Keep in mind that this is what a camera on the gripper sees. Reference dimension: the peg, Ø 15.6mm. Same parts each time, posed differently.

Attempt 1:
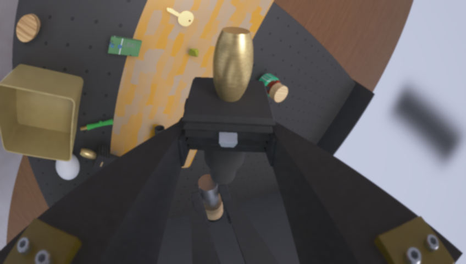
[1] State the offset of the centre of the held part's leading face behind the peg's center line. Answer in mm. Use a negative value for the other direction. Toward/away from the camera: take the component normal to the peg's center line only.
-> 5
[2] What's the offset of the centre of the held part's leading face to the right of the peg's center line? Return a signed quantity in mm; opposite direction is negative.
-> 13
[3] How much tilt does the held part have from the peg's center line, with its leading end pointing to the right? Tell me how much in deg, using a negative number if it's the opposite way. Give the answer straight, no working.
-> -3
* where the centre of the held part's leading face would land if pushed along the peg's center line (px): (222, 175)
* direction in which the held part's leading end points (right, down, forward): [-0.09, 0.68, 0.73]
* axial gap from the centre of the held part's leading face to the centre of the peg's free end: 3 mm

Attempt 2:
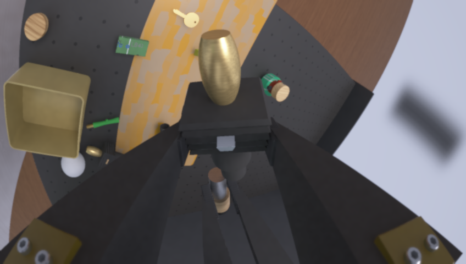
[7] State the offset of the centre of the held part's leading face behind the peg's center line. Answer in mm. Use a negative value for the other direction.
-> -1
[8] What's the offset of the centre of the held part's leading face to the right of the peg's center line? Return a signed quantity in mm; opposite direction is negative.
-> 14
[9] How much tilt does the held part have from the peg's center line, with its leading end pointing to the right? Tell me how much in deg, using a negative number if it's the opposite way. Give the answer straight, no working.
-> 5
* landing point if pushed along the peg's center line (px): (233, 175)
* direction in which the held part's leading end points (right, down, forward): [0.06, 0.63, 0.78]
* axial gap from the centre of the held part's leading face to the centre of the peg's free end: 8 mm

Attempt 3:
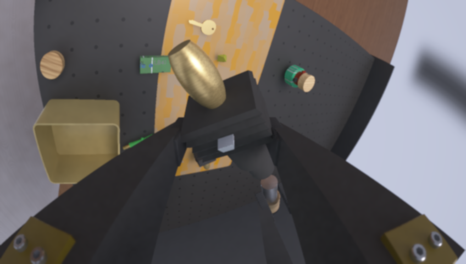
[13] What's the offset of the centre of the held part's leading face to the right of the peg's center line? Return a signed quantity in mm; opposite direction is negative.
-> -5
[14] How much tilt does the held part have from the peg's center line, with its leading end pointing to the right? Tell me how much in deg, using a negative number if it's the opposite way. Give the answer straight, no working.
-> 14
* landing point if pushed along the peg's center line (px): (263, 182)
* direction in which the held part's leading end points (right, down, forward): [0.42, 0.58, 0.69]
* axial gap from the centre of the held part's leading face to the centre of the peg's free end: 25 mm

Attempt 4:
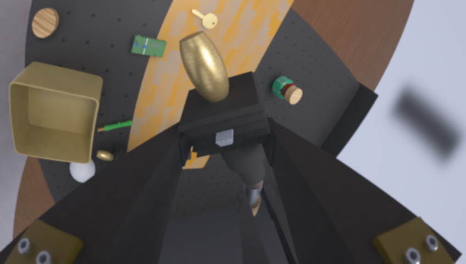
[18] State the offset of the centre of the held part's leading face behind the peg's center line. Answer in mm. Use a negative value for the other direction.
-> -1
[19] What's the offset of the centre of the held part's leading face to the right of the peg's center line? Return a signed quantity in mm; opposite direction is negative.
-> -2
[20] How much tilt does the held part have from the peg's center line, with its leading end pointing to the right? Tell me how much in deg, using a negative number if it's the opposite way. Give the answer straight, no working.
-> 18
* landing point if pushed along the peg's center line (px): (251, 182)
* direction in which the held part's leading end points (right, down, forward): [0.31, 0.68, 0.67]
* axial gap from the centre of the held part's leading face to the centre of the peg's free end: 13 mm

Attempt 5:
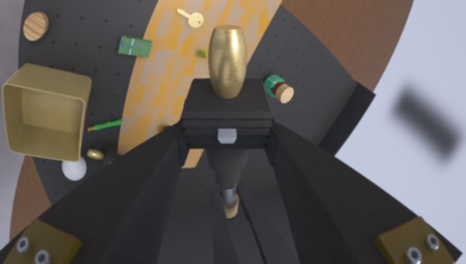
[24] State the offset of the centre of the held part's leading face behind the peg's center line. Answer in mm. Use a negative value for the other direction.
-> 0
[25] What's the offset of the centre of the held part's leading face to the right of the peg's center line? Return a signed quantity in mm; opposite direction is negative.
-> 0
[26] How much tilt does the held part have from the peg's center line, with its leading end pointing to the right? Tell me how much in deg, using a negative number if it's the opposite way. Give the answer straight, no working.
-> 0
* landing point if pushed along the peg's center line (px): (227, 181)
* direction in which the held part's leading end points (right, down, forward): [-0.02, 0.73, 0.69]
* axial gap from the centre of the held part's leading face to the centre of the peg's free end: 7 mm

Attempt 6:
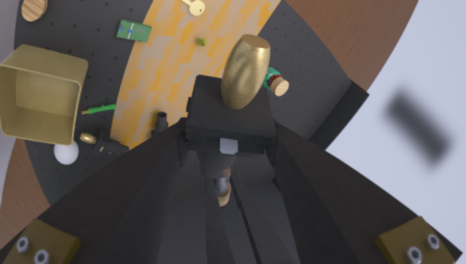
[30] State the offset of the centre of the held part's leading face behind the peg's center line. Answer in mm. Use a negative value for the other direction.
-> -1
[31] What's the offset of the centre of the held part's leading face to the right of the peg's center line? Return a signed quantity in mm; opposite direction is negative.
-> -9
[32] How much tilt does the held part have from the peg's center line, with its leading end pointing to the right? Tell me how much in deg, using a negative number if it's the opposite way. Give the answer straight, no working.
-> -8
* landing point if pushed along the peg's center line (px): (211, 170)
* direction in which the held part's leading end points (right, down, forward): [-0.24, 0.58, 0.78]
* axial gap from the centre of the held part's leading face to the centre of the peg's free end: 5 mm

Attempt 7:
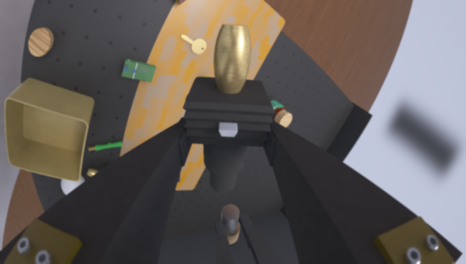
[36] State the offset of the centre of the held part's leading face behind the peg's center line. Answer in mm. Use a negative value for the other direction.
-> 11
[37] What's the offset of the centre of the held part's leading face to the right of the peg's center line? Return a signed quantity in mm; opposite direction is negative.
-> -8
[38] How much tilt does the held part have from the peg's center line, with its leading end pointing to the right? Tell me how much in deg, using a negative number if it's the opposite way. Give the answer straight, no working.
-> -2
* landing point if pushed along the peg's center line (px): (222, 201)
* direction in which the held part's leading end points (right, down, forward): [-0.08, 0.79, 0.60]
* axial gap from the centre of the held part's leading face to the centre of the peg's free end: 29 mm

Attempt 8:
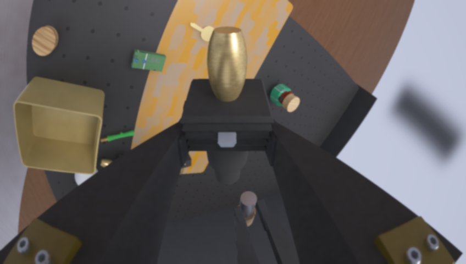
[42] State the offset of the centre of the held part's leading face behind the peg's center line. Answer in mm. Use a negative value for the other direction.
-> 4
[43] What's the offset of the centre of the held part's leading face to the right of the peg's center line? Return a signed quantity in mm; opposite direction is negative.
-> -21
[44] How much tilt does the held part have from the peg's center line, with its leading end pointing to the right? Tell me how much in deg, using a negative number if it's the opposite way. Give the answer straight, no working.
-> 0
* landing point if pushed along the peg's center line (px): (227, 192)
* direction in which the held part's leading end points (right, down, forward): [-0.02, 0.68, 0.73]
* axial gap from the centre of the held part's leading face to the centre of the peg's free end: 34 mm
